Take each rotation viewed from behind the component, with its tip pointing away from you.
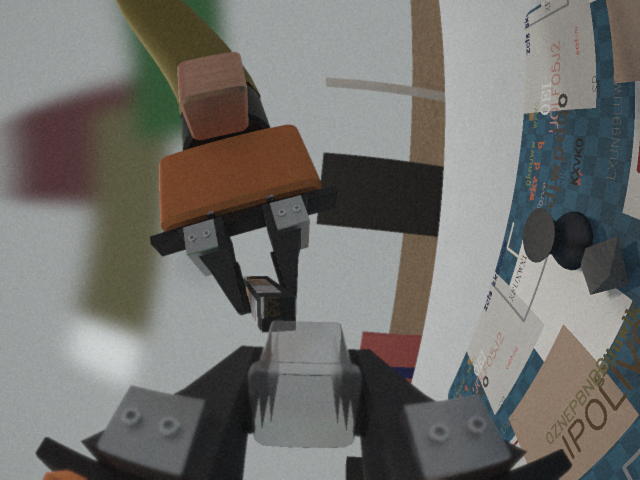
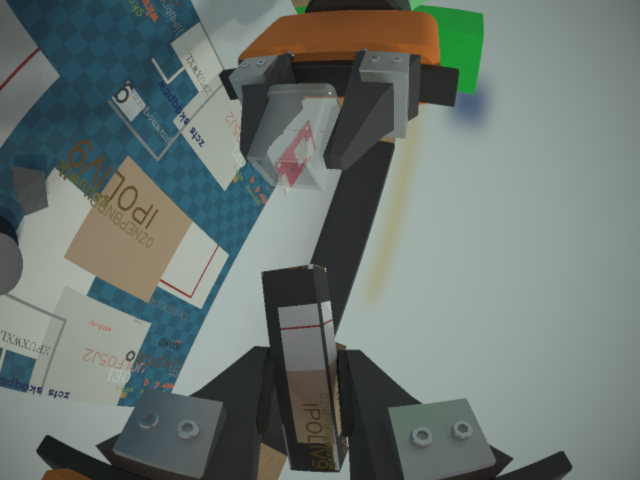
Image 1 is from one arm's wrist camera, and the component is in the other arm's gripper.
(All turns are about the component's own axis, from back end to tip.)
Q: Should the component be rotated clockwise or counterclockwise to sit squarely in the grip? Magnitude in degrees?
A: clockwise, 17 deg
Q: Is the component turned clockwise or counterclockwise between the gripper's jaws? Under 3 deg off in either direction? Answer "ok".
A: counterclockwise
